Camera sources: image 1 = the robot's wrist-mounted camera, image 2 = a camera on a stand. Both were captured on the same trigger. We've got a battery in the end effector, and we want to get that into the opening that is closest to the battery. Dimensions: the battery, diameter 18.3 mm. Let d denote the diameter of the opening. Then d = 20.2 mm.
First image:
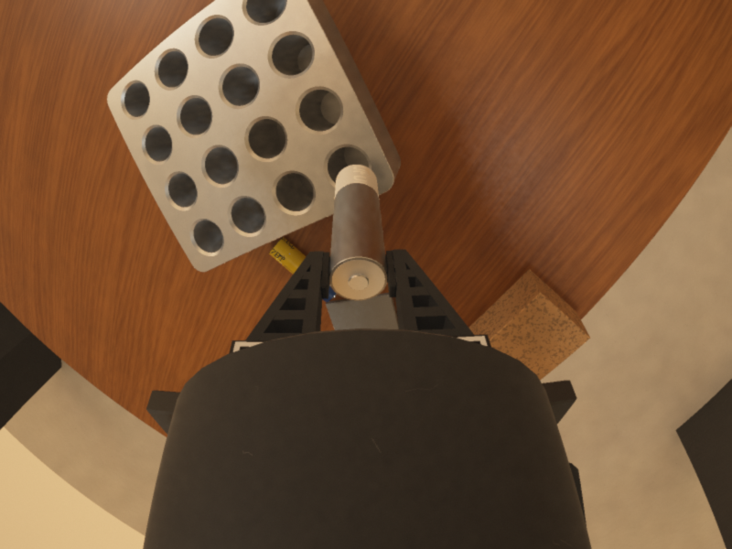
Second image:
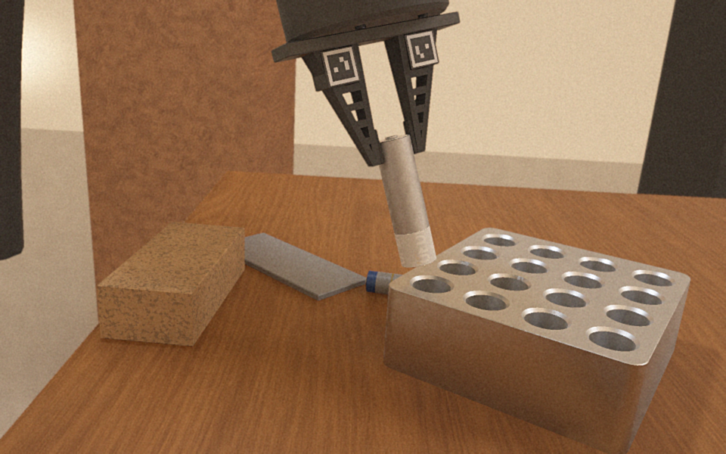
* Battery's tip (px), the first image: (356, 182)
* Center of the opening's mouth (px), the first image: (347, 168)
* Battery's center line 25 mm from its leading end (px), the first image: (357, 212)
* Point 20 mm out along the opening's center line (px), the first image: (337, 177)
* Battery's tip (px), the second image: (419, 262)
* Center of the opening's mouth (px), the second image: (431, 283)
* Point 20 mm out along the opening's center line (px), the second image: (435, 247)
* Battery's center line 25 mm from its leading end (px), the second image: (408, 215)
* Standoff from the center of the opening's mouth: 11.7 mm
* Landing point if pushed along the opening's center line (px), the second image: (417, 283)
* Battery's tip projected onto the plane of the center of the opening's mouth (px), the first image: (360, 177)
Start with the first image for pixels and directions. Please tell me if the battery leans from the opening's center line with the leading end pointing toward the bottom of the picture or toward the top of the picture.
Up
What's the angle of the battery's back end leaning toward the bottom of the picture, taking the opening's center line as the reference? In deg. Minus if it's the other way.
+14
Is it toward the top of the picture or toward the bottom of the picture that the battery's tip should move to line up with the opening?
Up
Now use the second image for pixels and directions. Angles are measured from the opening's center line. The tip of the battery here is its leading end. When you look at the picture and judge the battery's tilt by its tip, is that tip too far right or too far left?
The tip is too far right.
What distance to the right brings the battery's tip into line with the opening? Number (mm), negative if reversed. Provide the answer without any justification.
+7.7
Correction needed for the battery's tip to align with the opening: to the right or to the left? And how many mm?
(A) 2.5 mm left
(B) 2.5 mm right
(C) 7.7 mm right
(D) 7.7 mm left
C
